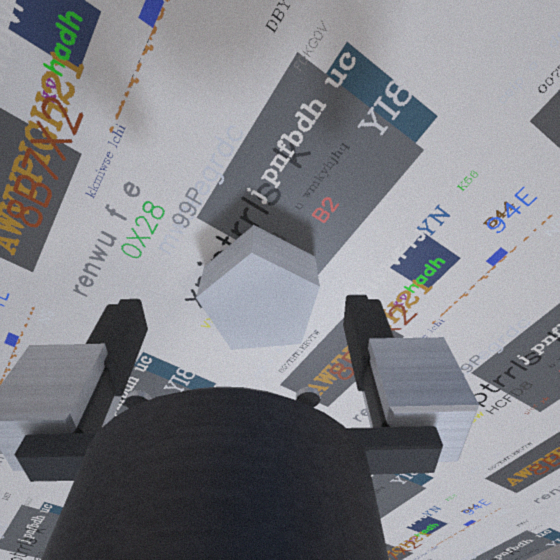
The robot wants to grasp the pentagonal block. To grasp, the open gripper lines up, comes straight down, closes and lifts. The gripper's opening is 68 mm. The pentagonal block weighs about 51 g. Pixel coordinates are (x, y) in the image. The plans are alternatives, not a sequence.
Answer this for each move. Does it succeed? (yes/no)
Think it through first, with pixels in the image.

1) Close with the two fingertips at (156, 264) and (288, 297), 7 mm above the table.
Way in: a finger hits the pentagonal block at (297, 334).
Answer: no

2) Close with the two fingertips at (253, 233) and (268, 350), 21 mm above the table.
Way in: clear.
The fingers overlap it by 6 mm from their tips.
Width at the pads: 53 mm
Once gripped, the pads press on it head-on.
Weight: about 51 g
Center of mass: (260, 291), 3 mm horizontally from the middle of where it's gripped
The pads can hold that.
Answer: yes

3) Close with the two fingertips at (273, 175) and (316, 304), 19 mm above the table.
Way in: a finger hits the pentagonal block at (309, 317).
Answer: no

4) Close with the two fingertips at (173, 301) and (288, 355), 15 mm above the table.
Way in: clear.
The fingers overlap it by 12 mm from their tips.
They meet a corner or a slope.
That's too steep for friction to hold.
Answer: no

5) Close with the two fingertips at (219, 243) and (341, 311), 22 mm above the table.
Way in: clear.
The fingers overlap it by 5 mm from their tips.
Width at the pads: 42 mm
Once gripped, the pads press on it about 20° from head-on.
Weight: about 51 g
Center of mass: (260, 291), 17 mm horizontally from the middle of where it's gripped
The pads can hold that.
Answer: yes
